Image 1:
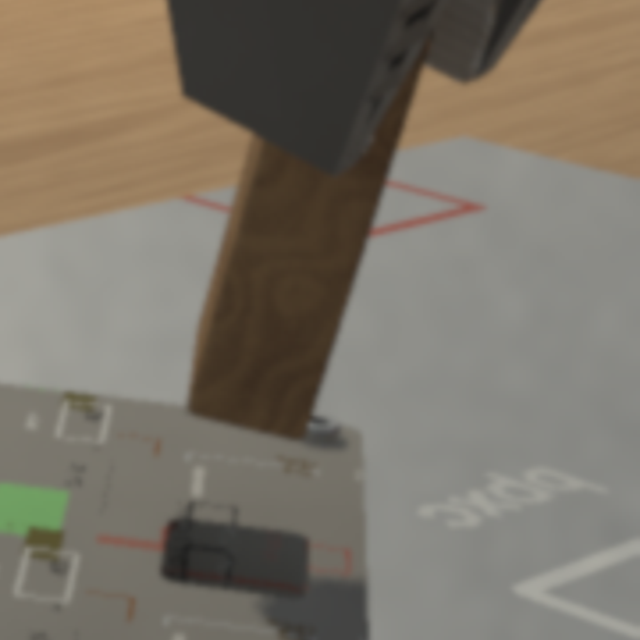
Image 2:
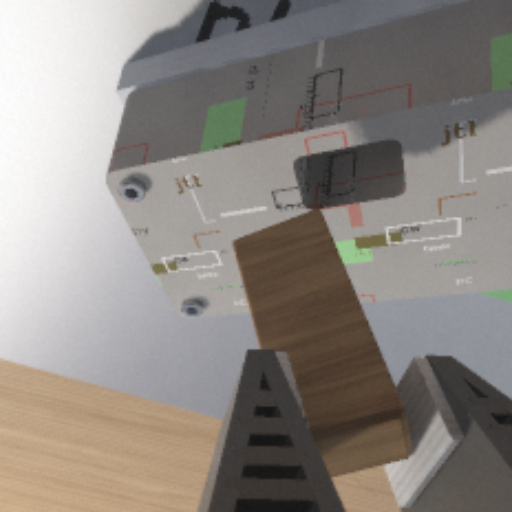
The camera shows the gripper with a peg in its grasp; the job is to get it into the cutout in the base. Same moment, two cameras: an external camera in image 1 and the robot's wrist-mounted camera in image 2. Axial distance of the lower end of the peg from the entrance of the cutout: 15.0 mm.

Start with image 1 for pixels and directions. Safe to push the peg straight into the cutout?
No. Swing the peg's tail end 9° to the left and 18° away from the viewer, pivoting on its tip. Shift the peg 12 mm toward the viewer. Then guide it straight in.
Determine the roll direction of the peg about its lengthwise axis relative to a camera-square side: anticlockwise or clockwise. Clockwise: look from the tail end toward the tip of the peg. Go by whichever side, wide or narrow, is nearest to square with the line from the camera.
Anticlockwise
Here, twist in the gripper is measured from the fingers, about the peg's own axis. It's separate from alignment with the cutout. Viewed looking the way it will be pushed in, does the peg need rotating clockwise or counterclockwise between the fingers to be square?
clockwise
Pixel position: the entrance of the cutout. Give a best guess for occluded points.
(236, 557)
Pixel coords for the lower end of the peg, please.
(248, 387)
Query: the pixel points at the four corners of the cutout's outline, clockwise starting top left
(167, 516), (310, 534), (309, 601), (158, 580)
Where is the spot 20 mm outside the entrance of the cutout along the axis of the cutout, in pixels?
(254, 377)
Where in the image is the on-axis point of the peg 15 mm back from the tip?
(281, 277)
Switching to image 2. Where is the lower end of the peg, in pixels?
(281, 246)
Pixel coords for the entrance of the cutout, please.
(349, 176)
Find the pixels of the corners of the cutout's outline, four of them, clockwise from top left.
(290, 158), (401, 137), (406, 195), (304, 211)
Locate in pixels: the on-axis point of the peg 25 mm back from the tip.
(309, 331)
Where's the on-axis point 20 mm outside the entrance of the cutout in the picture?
(343, 256)
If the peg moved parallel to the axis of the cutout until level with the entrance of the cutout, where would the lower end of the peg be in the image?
(288, 189)
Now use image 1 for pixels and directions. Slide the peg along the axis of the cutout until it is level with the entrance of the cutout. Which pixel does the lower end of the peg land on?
(234, 517)
